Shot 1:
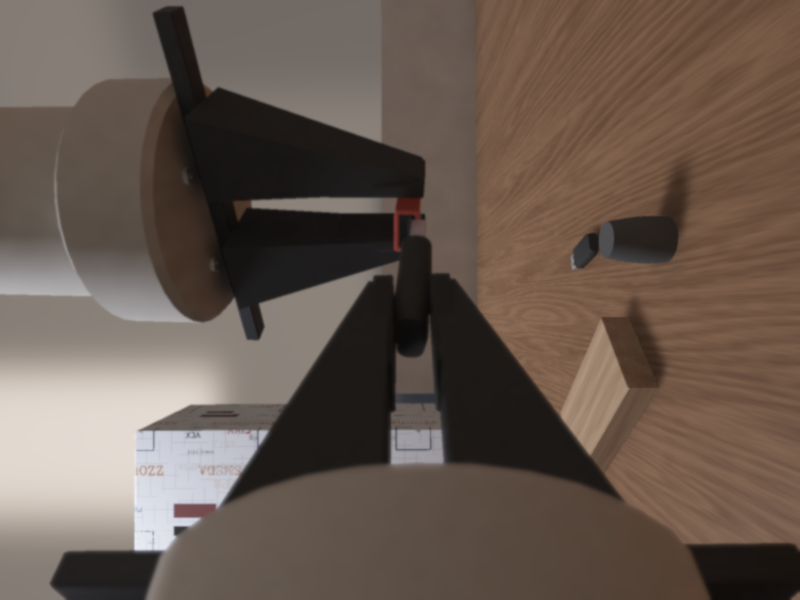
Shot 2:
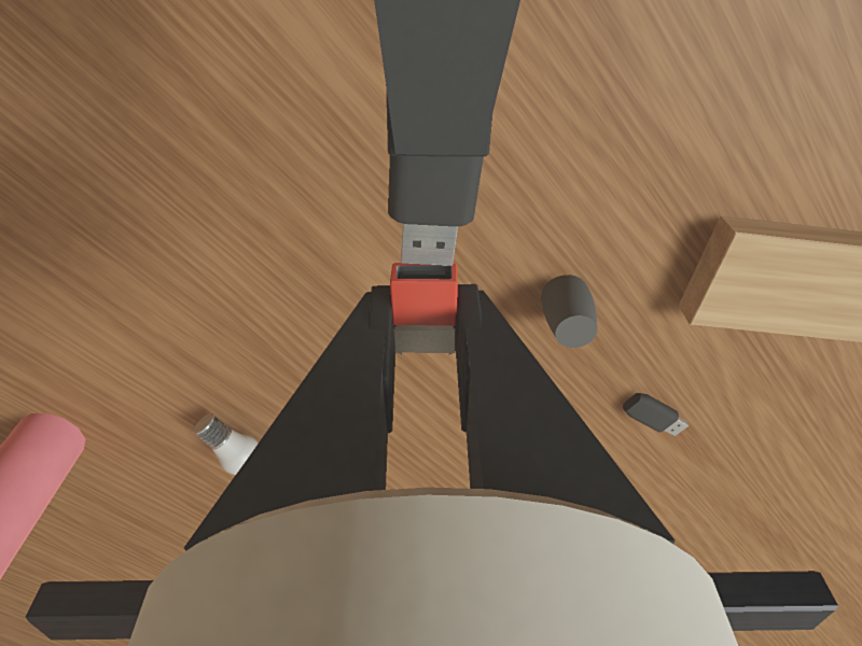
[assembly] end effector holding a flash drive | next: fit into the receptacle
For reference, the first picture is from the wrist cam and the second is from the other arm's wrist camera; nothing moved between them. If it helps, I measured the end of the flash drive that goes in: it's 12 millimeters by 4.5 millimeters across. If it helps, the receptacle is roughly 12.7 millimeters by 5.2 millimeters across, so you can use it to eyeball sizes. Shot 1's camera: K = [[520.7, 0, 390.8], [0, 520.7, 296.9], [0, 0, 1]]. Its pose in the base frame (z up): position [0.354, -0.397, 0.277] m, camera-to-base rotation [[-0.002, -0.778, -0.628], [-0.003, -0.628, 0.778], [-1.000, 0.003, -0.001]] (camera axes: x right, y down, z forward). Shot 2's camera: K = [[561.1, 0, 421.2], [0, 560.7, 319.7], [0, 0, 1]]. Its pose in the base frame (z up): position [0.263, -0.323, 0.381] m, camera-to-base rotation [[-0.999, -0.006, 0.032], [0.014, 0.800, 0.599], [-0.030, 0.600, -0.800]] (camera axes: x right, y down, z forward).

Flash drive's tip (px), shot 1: (419, 234)
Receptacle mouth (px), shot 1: (406, 232)
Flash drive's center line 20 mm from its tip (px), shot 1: (415, 276)
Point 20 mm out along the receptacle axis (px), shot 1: (402, 268)
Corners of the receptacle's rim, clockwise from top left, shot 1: (398, 214), (415, 214), (414, 249), (398, 248)
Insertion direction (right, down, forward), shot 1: [0.08, -0.63, 0.78]
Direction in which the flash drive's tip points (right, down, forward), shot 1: [0.09, -0.69, 0.72]
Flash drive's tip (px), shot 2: (426, 259)
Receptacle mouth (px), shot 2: (424, 272)
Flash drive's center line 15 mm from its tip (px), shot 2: (432, 202)
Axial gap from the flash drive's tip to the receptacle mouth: 1 mm
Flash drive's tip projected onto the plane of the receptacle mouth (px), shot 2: (426, 261)
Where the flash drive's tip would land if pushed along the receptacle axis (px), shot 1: (419, 233)

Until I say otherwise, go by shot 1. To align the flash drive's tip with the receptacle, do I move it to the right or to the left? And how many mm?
4 mm left

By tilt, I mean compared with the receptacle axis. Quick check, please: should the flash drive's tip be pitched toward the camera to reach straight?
No

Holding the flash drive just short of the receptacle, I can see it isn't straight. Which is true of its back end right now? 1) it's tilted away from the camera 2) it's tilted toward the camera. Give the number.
1

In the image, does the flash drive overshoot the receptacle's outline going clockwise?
No.

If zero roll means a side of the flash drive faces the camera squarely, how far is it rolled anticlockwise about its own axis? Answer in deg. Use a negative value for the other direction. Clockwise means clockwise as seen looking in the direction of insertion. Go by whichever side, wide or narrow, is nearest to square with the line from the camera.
5
